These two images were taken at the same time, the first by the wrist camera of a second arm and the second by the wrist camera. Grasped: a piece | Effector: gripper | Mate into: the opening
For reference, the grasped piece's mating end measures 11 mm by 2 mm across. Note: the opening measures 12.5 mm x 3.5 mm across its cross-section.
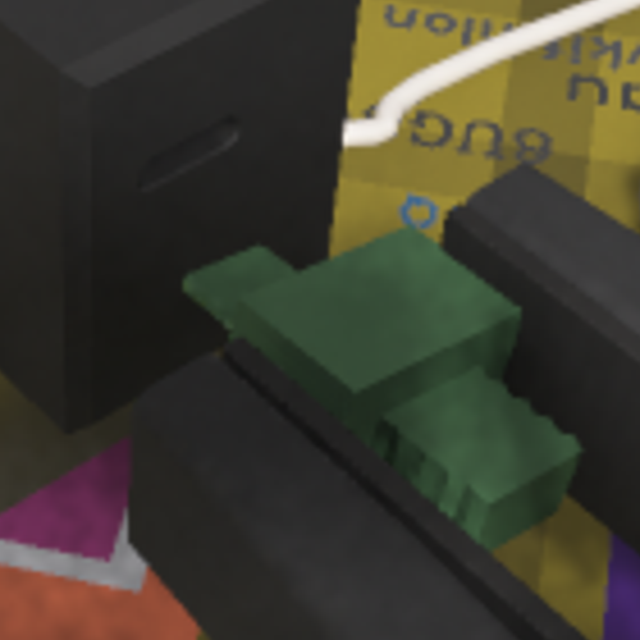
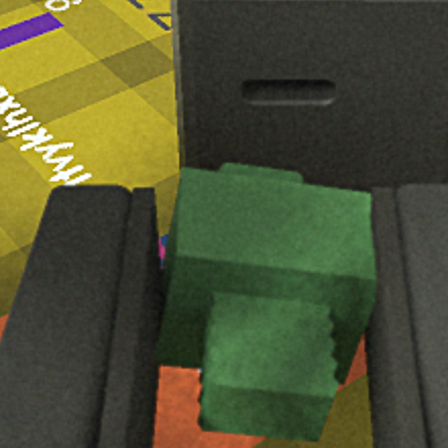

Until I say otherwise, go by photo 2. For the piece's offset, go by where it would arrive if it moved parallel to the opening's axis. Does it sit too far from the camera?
Yes.

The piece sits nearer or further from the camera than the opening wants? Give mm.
Further, 6.0 mm.

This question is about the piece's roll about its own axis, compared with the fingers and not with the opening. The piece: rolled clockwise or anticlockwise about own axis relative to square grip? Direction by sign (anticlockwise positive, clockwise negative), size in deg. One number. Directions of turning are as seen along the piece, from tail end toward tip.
-11

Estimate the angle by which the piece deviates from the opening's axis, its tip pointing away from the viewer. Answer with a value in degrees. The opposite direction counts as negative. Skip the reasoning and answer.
1

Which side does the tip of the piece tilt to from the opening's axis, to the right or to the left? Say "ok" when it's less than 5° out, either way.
ok

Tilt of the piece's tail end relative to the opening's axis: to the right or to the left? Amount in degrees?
right, 1°

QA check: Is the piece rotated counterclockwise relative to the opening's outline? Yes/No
No
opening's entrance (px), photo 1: (189, 153)
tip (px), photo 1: (222, 266)
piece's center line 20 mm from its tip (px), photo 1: (370, 384)
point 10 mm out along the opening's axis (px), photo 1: (258, 209)
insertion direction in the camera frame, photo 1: [-0.63, -0.58, 0.51]
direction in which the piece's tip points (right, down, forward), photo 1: [-0.65, -0.56, 0.52]
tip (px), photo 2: (261, 172)
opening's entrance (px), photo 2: (288, 92)
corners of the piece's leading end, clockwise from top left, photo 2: (223, 161), (301, 172), (298, 183), (220, 172)
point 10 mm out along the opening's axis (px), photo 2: (289, 139)
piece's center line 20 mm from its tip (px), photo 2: (264, 283)
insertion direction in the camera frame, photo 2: [-0.04, -0.63, 0.77]
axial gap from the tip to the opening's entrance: 9.4 mm
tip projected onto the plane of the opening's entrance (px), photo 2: (261, 127)
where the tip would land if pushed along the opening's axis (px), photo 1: (160, 214)

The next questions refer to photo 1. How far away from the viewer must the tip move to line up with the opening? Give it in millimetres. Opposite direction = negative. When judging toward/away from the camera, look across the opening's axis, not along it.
-2.8

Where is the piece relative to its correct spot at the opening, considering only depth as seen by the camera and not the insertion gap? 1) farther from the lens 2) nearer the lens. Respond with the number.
1
